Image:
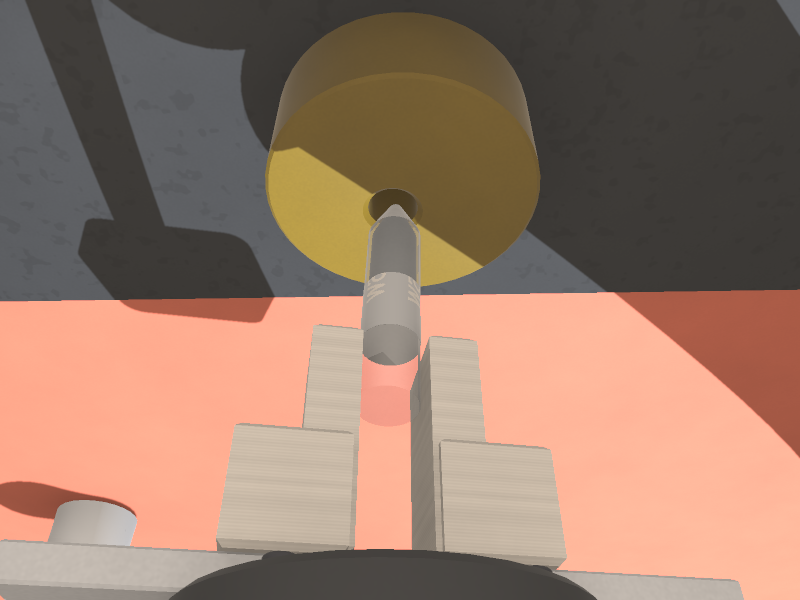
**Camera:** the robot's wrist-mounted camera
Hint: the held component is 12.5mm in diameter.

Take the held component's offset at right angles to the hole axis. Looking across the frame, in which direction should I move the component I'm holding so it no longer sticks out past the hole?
To the left.
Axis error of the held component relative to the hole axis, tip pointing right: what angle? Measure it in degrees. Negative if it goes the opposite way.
1
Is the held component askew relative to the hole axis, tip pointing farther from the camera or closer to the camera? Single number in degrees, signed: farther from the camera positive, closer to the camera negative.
5
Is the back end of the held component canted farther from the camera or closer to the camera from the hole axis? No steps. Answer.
Closer
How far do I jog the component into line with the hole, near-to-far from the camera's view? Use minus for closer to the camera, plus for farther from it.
+9 mm
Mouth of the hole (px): [392, 211]
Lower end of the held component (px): [395, 209]
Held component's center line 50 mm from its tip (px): [389, 357]
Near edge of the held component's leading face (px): [395, 204]
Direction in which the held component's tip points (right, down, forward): [0.02, -0.69, 0.72]
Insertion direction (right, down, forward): [0.01, -0.75, 0.66]
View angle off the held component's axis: 36°
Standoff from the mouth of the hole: 10 mm
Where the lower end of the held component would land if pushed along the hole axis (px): [396, 184]
